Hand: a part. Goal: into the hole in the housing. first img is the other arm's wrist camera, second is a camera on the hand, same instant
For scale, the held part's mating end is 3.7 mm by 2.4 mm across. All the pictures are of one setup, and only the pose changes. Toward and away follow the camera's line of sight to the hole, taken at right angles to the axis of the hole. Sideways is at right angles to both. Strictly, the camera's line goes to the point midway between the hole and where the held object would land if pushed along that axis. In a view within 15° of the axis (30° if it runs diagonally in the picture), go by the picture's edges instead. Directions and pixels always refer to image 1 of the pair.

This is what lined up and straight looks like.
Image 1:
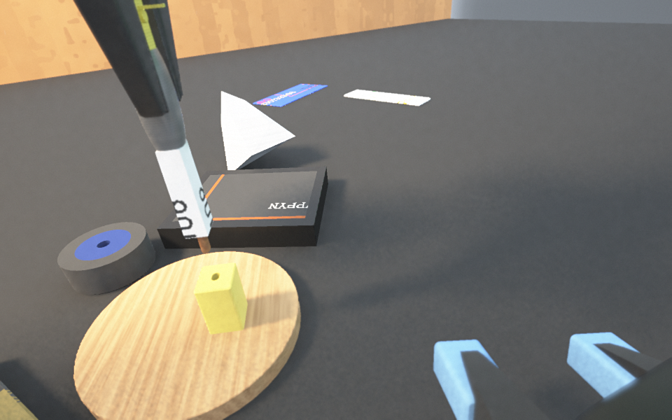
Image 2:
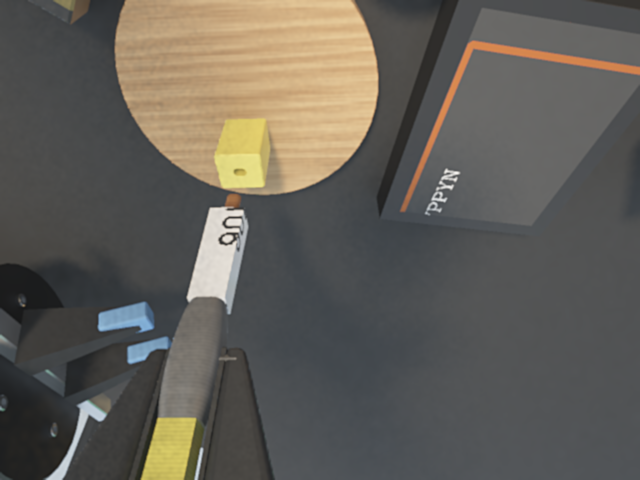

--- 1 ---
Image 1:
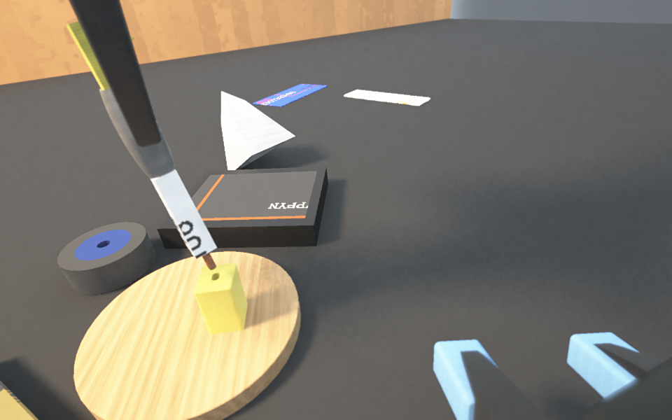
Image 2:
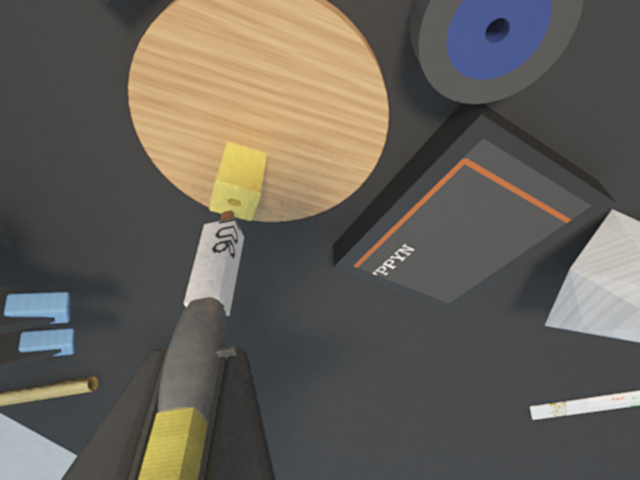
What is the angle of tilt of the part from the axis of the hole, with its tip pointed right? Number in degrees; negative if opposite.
7
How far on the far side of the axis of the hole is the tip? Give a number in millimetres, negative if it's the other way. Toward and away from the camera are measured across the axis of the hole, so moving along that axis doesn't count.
-1.0
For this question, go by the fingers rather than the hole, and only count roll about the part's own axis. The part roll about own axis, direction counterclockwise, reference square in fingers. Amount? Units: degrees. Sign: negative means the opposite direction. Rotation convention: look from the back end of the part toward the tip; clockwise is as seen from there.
11
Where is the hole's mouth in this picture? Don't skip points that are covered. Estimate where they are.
[215, 276]
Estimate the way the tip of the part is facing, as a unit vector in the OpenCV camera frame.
[0.21, 0.82, 0.52]

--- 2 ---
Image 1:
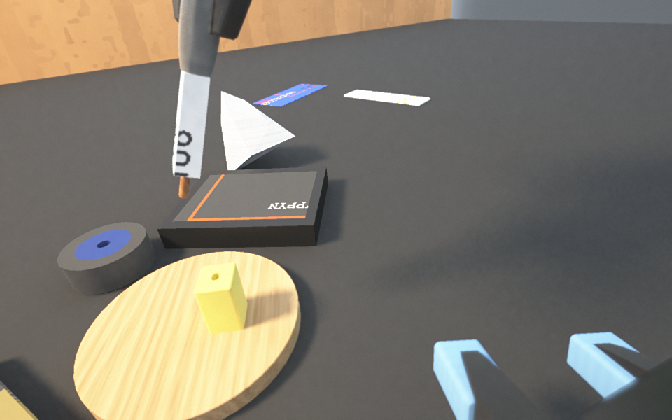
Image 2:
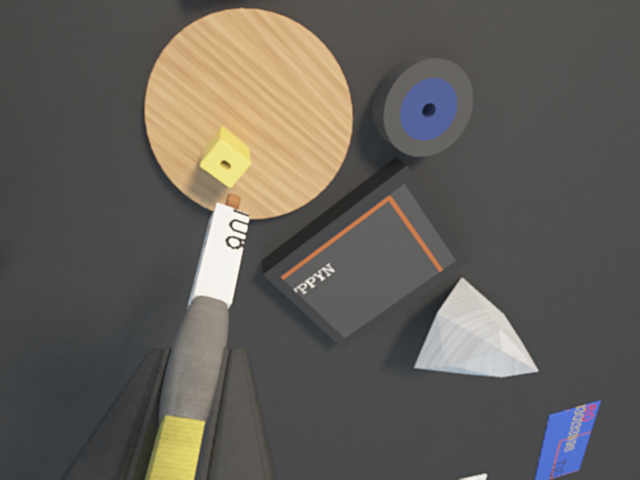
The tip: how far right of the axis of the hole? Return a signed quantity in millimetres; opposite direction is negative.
-1.2
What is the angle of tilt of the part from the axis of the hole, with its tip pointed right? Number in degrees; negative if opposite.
-20
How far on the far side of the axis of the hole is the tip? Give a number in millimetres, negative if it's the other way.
2.5
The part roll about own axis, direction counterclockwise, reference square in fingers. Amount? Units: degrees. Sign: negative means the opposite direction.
-29
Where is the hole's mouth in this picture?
[215, 276]
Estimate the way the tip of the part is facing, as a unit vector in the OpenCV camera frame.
[-0.26, 0.87, 0.41]

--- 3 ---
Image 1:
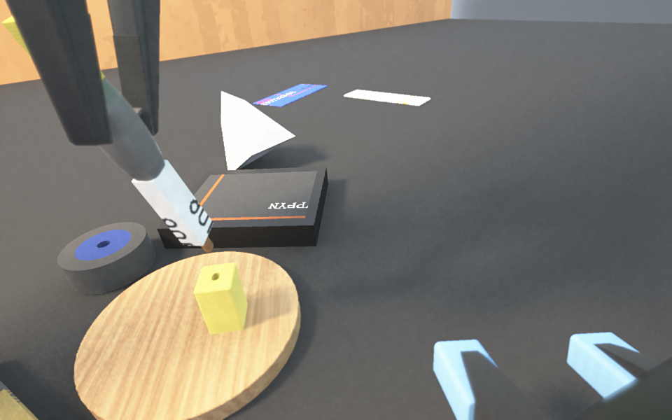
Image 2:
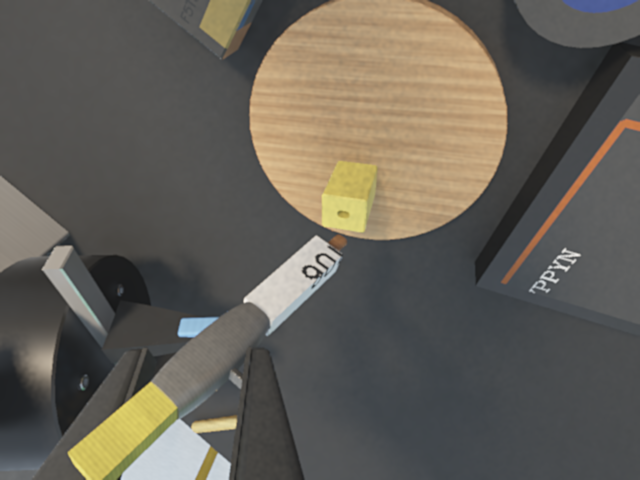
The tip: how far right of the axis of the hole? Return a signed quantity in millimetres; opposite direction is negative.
1.0
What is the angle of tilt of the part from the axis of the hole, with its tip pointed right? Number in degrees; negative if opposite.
12
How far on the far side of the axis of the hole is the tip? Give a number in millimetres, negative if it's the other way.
1.6
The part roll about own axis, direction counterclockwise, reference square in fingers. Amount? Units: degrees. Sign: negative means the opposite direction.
-21
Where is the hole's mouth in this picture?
[215, 276]
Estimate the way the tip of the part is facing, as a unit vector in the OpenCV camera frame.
[0.15, 0.63, 0.76]

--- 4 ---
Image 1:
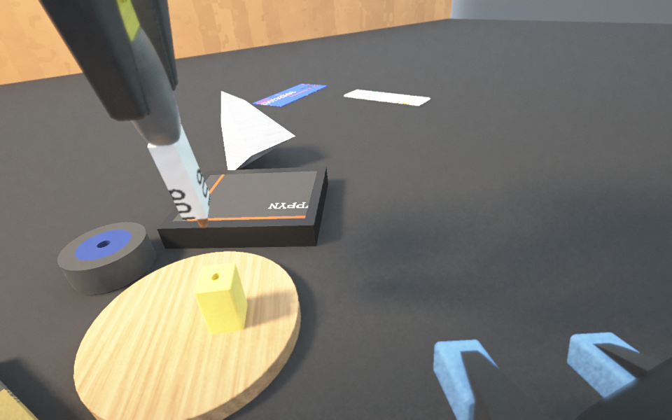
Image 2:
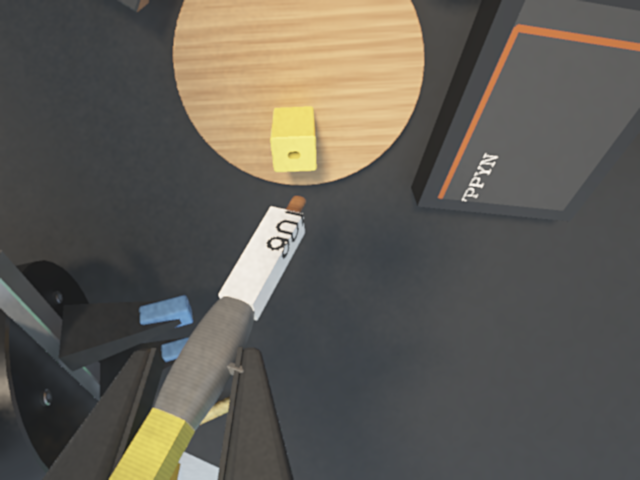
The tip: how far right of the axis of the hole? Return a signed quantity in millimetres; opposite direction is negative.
1.8
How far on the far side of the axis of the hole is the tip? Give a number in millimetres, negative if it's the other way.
1.0
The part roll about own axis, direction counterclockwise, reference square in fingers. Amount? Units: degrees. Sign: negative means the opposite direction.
1
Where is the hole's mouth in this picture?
[215, 276]
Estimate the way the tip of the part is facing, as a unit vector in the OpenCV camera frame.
[-0.04, 0.61, 0.79]
